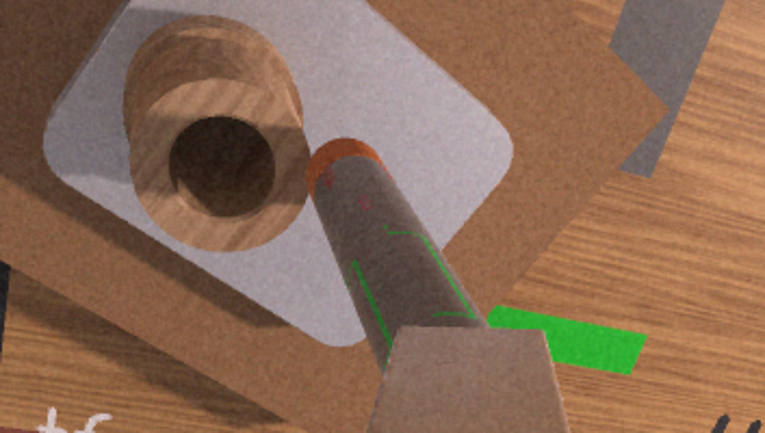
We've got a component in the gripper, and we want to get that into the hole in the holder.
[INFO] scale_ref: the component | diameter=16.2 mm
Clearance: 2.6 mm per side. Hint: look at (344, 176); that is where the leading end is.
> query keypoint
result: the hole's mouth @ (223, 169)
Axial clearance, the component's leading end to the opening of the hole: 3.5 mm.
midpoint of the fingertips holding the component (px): (469, 420)
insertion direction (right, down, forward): [-0.25, -0.56, 0.79]
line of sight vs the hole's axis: 20°
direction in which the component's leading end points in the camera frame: [-0.25, -0.50, 0.83]
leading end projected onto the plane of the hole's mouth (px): (342, 170)
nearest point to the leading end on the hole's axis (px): (223, 175)
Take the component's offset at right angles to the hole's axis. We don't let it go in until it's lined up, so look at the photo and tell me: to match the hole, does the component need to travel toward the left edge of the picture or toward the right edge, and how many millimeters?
Toward the left edge, 23.5 mm
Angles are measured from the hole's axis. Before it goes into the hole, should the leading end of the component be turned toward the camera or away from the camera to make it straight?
toward
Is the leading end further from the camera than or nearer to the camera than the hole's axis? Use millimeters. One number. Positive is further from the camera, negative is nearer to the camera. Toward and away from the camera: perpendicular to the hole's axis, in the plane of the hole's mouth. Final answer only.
6.3
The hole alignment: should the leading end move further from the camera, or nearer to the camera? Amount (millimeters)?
6.3 mm nearer
